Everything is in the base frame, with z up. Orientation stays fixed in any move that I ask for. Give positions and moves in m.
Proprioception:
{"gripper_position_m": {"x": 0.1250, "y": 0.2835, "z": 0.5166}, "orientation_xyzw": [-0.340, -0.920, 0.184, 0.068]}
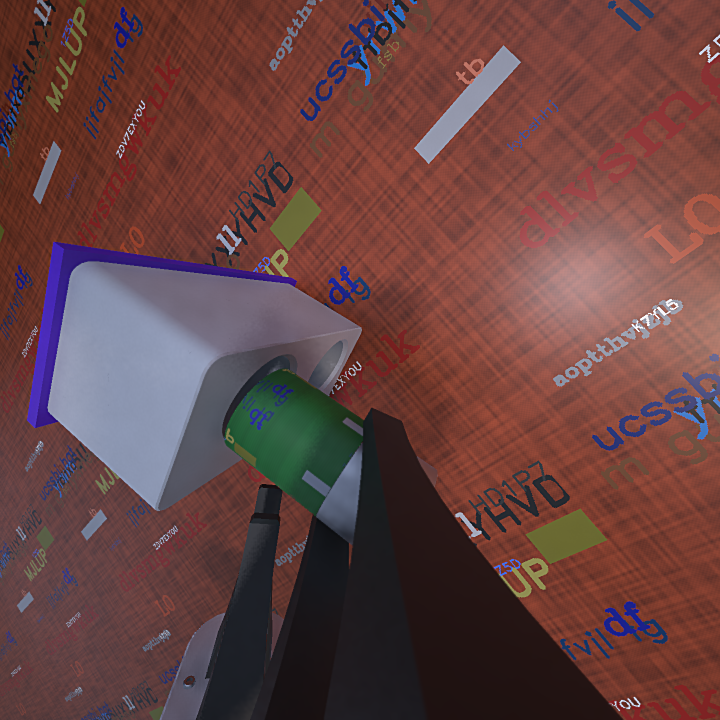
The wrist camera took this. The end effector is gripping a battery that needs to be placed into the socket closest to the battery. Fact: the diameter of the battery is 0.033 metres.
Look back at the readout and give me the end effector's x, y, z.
{"x": 0.1250, "y": 0.2835, "z": 0.5166}
